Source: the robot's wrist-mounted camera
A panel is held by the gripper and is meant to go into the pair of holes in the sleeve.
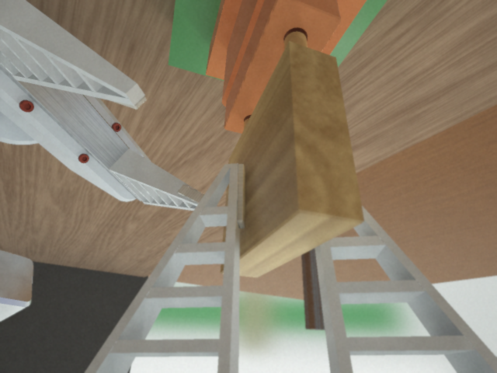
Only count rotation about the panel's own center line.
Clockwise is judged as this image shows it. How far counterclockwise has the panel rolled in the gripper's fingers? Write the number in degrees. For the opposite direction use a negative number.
-25
